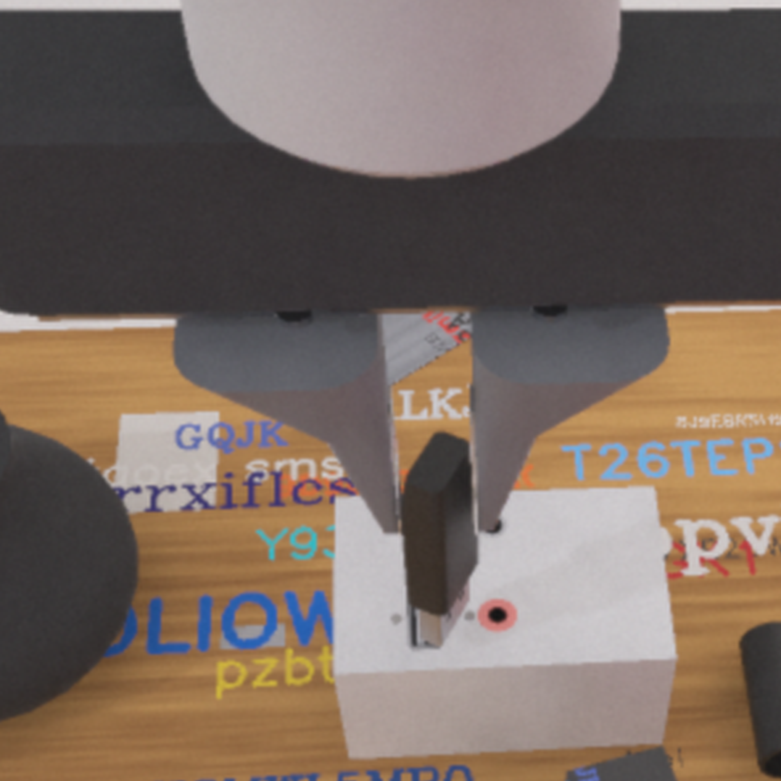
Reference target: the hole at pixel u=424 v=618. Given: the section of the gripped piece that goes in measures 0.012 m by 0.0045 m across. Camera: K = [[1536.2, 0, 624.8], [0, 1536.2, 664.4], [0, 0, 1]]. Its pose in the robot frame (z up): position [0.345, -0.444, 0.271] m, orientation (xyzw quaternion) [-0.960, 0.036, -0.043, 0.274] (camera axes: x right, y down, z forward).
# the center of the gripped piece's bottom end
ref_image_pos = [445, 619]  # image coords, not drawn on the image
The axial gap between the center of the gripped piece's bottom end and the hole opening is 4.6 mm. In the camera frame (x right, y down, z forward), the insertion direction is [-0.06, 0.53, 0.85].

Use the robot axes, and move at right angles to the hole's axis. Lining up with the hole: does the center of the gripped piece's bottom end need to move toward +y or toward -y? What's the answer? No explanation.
+y
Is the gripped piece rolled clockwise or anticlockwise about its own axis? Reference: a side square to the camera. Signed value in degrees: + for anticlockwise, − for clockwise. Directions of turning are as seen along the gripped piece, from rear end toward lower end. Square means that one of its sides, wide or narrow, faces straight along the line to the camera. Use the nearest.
-28
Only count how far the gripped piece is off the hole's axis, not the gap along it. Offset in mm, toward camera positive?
3.6 mm
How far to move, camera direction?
3.6 mm away from the camera.
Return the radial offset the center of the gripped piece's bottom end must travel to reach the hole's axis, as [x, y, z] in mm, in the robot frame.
[-3.9, 3.5, 0.0]
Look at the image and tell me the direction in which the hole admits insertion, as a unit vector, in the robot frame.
[0.00, 0.00, -1.00]
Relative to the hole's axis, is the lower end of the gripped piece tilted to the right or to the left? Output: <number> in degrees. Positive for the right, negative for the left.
-1
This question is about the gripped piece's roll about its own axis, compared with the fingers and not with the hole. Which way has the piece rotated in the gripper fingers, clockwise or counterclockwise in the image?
Clockwise
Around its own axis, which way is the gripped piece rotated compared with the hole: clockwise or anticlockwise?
clockwise
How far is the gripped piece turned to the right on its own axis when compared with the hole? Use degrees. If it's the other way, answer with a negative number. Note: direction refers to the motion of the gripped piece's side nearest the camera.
-28
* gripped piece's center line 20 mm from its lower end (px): [442, 554]
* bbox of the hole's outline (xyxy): [410, 590, 438, 646]
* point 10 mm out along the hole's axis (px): [421, 588]
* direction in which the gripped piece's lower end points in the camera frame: [-0.07, 0.54, 0.84]
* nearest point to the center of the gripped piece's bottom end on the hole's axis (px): [423, 604]
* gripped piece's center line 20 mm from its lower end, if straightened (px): [440, 555]
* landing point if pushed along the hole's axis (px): [446, 632]
